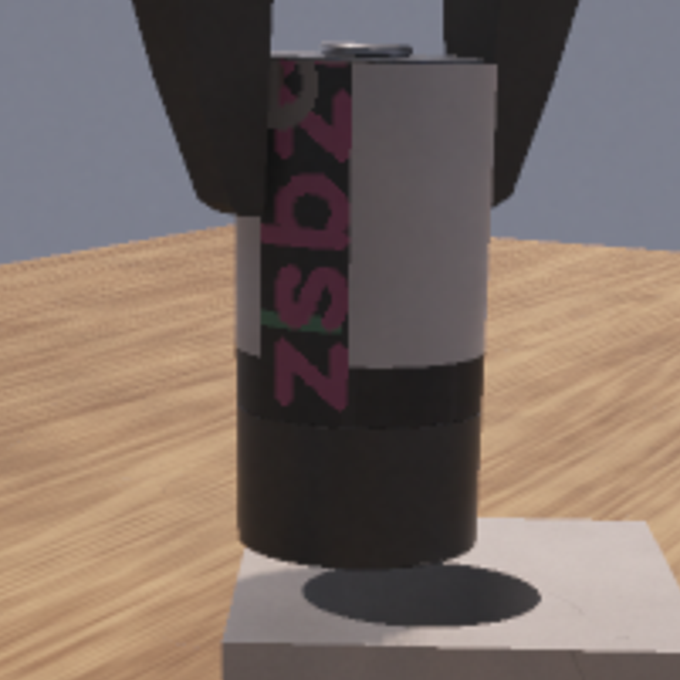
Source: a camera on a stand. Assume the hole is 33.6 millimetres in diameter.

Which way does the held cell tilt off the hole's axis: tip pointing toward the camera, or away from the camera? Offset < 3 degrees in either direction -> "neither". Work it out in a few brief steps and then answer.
If it were straight, the held cell would be seen about 76° from end-on
It's seen about 76° from end-on
Its rear end leans 76 - 76 = 0°
Answer: neither
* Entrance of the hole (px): (421, 592)
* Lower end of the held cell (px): (357, 539)
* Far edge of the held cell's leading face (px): (359, 511)
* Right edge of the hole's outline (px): (540, 595)
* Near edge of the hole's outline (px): (422, 627)
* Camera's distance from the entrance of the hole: 27.5 cm
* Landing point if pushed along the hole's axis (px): (356, 592)
